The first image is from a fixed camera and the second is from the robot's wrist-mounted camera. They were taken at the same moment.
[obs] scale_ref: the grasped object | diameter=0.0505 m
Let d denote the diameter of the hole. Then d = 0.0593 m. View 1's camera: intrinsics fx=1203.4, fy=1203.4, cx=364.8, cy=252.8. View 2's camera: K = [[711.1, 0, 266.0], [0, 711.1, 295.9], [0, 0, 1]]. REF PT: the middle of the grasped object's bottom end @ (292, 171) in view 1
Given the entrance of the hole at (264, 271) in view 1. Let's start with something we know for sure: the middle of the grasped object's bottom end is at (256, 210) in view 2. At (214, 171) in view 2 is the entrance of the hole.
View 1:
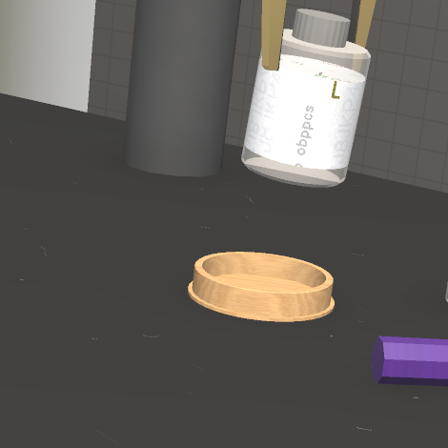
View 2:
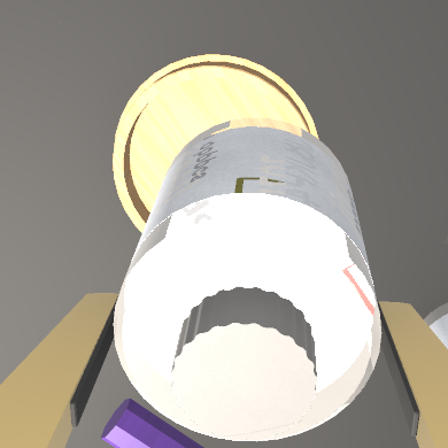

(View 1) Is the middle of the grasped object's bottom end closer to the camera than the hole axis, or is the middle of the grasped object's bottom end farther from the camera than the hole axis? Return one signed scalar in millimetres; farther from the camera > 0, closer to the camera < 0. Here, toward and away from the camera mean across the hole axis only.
13.1
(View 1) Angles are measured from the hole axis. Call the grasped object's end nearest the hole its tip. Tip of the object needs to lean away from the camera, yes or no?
No
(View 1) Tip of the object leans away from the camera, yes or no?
Yes
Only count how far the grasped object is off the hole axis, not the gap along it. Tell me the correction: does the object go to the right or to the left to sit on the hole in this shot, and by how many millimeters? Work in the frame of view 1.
To the left, 7.8 millimeters
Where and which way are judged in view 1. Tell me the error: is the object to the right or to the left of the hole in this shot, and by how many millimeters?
To the right, 7.8 millimeters
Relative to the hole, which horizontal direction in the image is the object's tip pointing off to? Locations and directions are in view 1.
Left
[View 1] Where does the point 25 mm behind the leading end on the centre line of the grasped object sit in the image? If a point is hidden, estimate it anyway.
(302, 121)
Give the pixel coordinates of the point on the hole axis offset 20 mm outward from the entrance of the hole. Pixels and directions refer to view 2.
(209, 189)
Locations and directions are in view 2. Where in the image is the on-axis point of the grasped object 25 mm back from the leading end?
(253, 252)
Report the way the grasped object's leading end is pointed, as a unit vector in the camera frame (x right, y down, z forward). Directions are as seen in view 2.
[0.02, -0.50, 0.86]
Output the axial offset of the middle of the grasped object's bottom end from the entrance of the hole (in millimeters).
46.9
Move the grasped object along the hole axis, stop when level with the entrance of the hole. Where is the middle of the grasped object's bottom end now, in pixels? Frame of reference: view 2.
(260, 165)
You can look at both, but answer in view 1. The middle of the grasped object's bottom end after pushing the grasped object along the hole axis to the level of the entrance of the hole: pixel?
(281, 265)
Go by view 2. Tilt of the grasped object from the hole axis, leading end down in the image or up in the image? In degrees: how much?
5° up
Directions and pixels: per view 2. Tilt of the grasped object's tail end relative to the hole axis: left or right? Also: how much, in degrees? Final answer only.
0°
